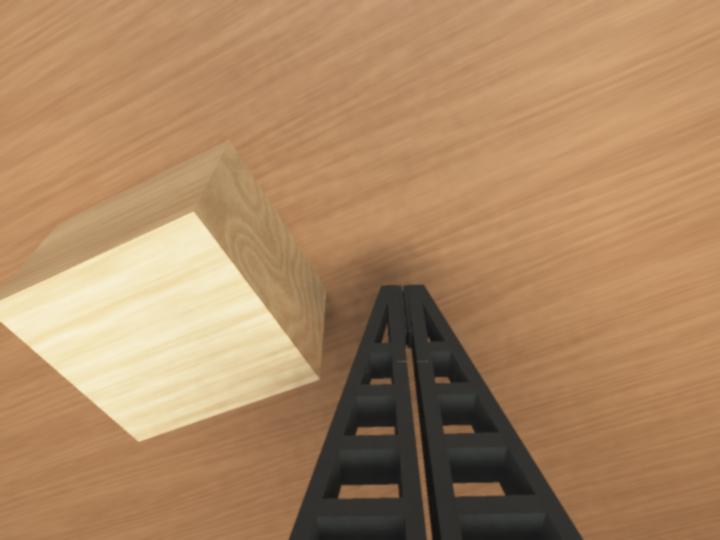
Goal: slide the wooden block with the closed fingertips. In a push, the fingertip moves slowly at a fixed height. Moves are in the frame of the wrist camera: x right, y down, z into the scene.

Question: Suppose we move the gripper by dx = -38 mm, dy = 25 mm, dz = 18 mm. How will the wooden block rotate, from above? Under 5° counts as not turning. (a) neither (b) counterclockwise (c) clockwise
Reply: c

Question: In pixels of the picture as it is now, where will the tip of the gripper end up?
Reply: (273, 371)
